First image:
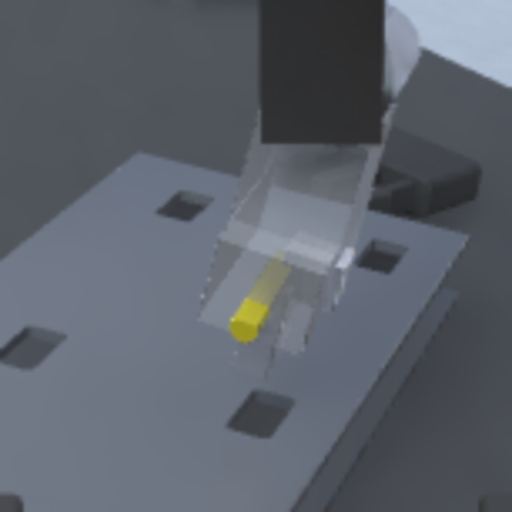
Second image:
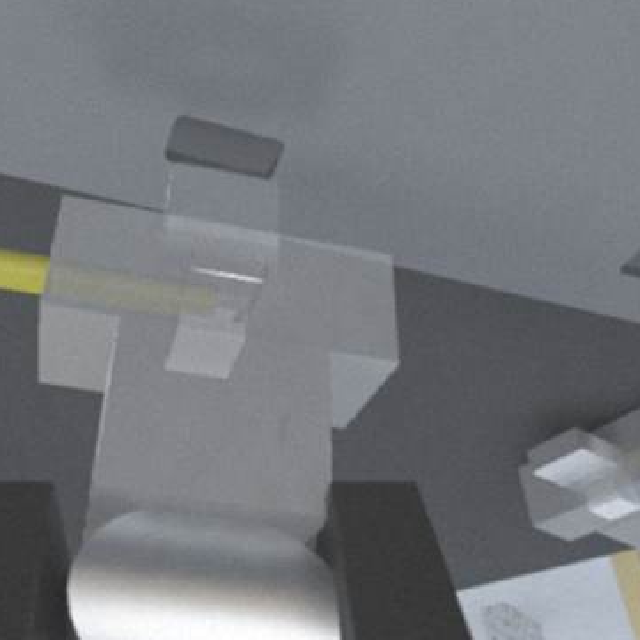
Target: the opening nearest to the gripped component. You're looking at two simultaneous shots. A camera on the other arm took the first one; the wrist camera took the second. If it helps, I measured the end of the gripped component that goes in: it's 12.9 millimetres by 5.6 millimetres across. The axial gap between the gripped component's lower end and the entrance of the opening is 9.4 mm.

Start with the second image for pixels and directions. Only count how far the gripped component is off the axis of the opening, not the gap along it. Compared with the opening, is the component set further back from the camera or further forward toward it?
Further forward
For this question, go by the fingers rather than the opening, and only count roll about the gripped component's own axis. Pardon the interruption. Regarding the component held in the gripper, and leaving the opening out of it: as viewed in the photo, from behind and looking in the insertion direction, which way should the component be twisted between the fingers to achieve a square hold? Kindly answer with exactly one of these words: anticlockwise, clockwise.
anticlockwise
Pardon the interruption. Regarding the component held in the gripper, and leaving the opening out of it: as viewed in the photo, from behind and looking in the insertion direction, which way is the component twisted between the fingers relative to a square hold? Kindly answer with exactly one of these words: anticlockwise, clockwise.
clockwise
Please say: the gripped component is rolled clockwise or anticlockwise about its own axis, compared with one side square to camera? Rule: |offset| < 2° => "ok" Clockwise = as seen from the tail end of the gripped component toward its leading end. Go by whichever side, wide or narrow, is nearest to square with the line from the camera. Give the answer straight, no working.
Clockwise
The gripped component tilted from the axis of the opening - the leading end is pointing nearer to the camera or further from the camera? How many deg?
Nearer, 7°
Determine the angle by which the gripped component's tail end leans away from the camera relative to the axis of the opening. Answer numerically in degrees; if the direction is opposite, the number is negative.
7
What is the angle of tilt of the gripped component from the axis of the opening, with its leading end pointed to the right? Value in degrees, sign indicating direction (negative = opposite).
2
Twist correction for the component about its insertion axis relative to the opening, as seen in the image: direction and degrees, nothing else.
clockwise 5°
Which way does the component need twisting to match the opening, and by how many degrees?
Clockwise, 5°
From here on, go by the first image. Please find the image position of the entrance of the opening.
(261, 413)
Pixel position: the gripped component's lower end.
(257, 358)
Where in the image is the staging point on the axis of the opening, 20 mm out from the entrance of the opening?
(278, 298)
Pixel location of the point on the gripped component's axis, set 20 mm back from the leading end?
(290, 245)
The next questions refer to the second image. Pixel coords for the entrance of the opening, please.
(224, 151)
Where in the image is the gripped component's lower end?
(222, 187)
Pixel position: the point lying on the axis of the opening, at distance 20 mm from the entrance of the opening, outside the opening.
(221, 261)
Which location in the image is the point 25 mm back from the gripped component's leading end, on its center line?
(209, 366)
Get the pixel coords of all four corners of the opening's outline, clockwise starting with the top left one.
(176, 113), (287, 142), (267, 186), (162, 159)
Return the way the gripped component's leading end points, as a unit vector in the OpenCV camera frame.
[0.08, -0.86, 0.50]
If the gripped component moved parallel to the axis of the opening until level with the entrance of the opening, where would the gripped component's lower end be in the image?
(223, 139)
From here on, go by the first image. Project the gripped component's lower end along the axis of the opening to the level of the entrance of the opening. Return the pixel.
(249, 412)
